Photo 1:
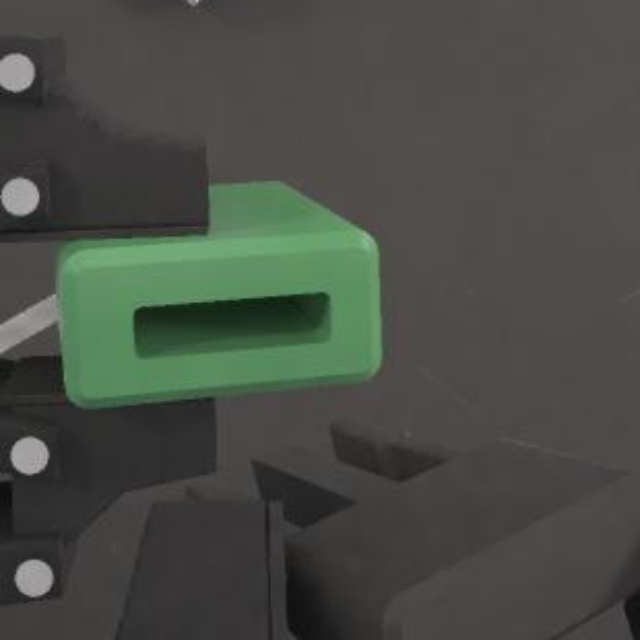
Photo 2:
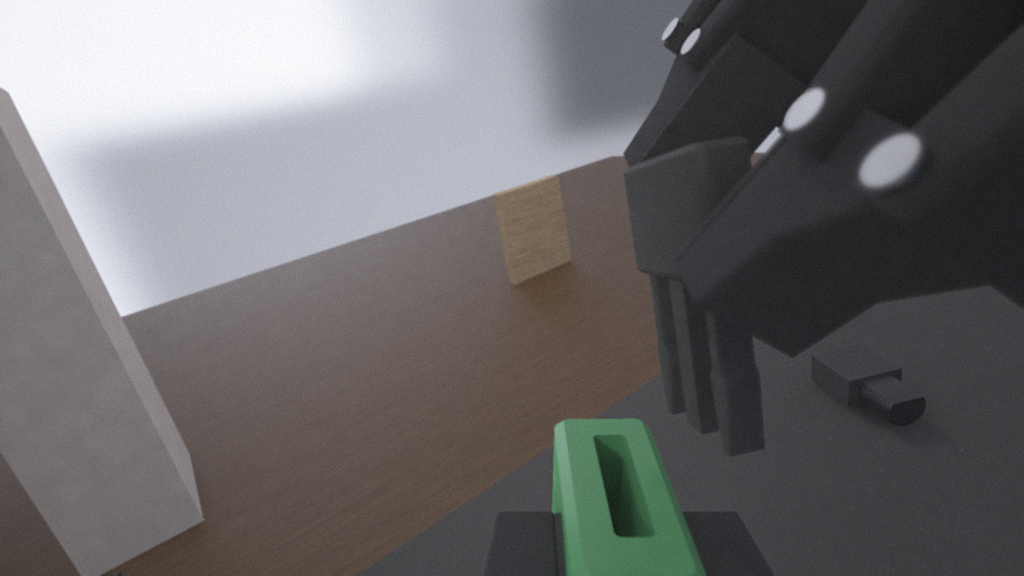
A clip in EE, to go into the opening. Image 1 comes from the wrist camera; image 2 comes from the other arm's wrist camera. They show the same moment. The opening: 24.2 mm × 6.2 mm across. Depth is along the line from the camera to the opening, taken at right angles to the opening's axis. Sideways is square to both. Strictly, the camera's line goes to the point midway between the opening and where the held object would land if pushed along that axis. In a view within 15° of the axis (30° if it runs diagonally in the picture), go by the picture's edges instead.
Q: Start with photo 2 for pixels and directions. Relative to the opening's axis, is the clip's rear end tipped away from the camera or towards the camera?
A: away
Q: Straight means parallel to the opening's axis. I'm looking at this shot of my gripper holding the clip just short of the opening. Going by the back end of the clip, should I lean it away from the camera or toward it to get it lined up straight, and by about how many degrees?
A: Toward the camera, 12°
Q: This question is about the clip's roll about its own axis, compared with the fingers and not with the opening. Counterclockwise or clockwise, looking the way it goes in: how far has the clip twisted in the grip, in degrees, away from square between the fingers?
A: counterclockwise, 14 degrees
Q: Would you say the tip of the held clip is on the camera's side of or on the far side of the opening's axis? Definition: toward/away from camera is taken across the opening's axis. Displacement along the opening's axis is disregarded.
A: far side
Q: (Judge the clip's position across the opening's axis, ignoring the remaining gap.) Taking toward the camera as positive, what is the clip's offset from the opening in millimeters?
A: -7.0 mm
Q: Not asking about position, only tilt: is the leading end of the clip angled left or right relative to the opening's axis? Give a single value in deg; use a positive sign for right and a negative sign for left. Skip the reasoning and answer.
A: +14
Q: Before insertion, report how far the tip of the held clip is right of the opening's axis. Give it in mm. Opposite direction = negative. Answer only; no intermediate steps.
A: +13.3
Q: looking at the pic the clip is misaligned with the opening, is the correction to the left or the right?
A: to the left
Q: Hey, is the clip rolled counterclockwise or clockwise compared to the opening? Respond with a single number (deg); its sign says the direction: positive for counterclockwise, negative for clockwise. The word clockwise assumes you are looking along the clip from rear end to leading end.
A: +10
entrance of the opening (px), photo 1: [234, 325]
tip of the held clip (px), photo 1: [272, 474]
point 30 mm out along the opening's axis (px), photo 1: [293, 409]
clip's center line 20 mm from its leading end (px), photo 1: [367, 514]
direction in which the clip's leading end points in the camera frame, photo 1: [-0.44, 0.15, 0.89]
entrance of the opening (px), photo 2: [620, 479]
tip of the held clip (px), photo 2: [710, 427]
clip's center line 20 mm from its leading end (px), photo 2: [696, 310]
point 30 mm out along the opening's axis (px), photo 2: [635, 319]
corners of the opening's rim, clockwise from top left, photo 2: [592, 434], [625, 434], [656, 537], [614, 537]
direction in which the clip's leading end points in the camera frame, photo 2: [0.16, 0.98, 0.11]
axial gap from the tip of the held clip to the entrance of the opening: 9.0 mm
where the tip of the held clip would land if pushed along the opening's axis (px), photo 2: [703, 470]
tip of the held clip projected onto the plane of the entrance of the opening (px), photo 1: [256, 445]
